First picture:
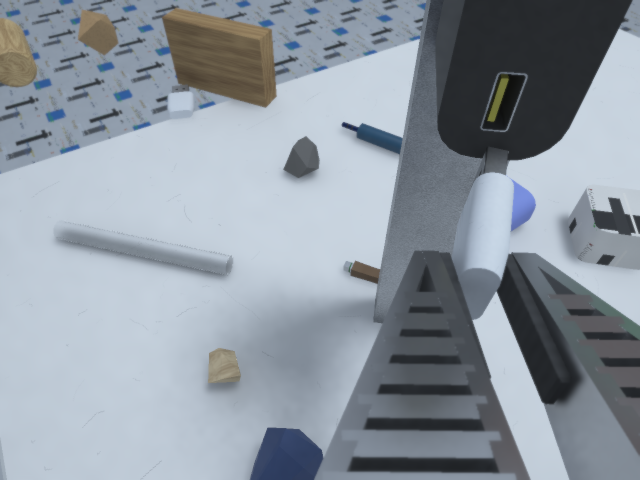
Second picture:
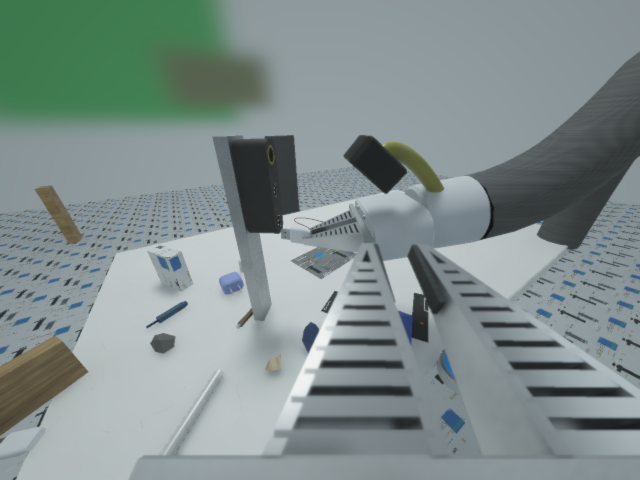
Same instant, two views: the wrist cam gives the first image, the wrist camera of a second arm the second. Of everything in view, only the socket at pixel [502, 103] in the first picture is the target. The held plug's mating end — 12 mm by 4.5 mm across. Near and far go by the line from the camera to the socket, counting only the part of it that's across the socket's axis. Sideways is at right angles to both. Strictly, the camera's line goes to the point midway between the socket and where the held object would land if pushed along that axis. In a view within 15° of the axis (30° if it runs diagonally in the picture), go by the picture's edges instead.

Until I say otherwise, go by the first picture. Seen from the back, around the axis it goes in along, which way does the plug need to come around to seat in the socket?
Counterclockwise
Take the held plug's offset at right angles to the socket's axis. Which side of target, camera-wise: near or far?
Far.
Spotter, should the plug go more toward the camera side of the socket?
Yes
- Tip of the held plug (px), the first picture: x=489, y=169
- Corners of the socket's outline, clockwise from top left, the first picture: x=499, y=73, x=526, y=75, x=505, y=130, x=481, y=128
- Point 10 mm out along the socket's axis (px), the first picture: x=508, y=134
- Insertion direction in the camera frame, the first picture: [0.15, -0.75, 0.64]
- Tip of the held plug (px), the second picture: x=281, y=233
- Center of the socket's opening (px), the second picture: x=279, y=221
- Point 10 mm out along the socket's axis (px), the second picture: x=287, y=221
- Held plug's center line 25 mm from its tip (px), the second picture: x=301, y=236
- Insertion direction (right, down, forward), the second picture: [-0.99, -0.04, 0.13]
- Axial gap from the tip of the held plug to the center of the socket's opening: 0.5 mm
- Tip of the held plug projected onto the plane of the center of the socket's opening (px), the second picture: x=281, y=233
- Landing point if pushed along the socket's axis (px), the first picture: x=489, y=167
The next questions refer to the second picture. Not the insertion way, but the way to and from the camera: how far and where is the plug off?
8.4 mm too far from the camera
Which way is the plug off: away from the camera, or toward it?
away
